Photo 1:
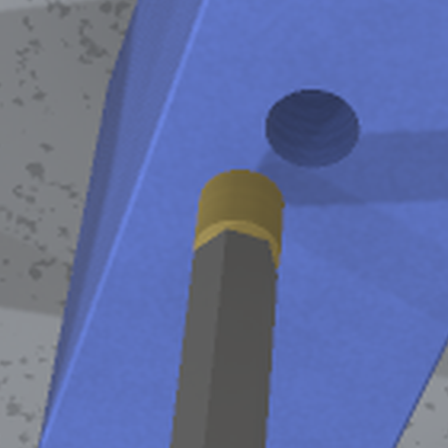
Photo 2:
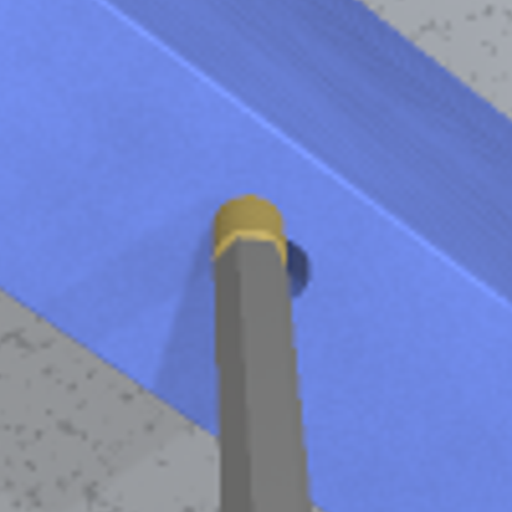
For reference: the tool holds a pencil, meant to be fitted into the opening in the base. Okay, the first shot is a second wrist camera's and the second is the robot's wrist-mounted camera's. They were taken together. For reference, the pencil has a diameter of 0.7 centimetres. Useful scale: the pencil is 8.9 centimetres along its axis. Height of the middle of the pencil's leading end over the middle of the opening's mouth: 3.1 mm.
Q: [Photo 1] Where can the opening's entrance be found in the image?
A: (312, 129)
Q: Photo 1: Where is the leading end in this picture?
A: (242, 196)
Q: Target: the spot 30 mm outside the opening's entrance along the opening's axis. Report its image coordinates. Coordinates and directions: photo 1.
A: (299, 366)
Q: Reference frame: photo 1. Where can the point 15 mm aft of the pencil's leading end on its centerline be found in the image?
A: (231, 311)
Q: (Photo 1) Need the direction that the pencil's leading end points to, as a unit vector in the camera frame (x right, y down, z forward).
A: [0.09, -0.57, 0.82]
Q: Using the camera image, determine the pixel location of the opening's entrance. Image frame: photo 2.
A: (271, 271)
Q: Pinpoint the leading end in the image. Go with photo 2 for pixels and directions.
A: (247, 223)
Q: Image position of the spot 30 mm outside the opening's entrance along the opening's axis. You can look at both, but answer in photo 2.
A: (286, 442)
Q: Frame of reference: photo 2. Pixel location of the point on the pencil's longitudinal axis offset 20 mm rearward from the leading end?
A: (254, 329)
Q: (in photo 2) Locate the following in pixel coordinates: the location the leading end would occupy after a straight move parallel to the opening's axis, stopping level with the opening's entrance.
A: (246, 208)
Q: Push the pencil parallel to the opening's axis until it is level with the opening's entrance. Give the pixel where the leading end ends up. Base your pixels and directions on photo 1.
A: (244, 175)
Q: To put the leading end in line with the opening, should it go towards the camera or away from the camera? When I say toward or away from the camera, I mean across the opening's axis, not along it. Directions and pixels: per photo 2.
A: Away
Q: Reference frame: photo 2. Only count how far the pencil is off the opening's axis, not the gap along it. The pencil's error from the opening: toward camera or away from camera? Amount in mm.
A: Toward camera, 7.2 mm.
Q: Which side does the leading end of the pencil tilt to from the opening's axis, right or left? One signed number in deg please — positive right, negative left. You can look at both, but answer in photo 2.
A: 0
